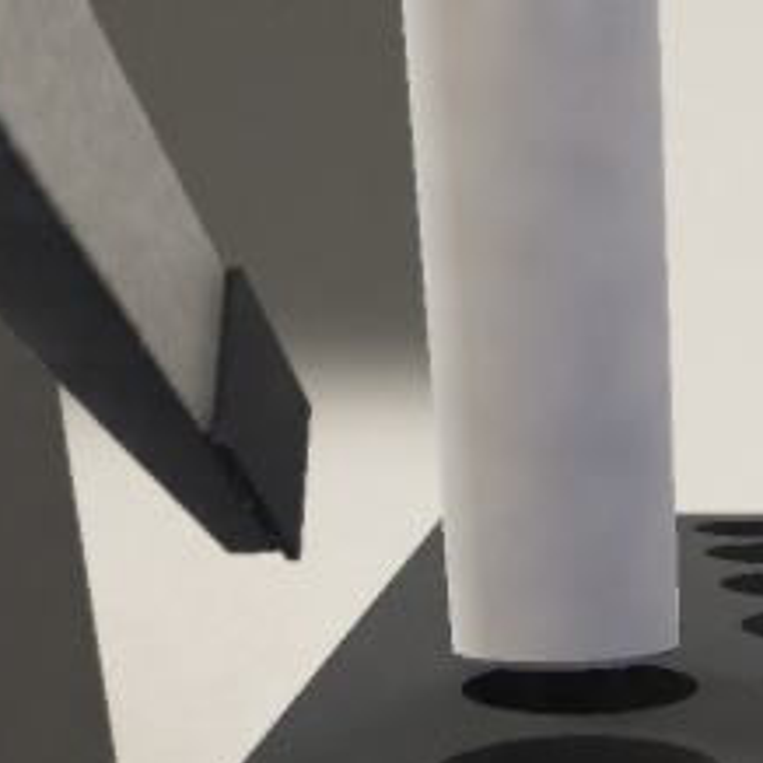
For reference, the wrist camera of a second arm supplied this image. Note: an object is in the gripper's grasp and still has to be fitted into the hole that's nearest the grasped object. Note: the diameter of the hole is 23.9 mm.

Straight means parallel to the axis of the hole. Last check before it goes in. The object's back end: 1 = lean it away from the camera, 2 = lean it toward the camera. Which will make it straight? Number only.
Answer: 2
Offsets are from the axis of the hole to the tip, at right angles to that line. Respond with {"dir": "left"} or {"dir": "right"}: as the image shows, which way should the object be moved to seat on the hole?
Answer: {"dir": "right"}
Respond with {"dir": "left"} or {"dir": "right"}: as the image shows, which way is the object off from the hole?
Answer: {"dir": "left"}
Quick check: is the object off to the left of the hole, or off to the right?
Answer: It's off to the left.
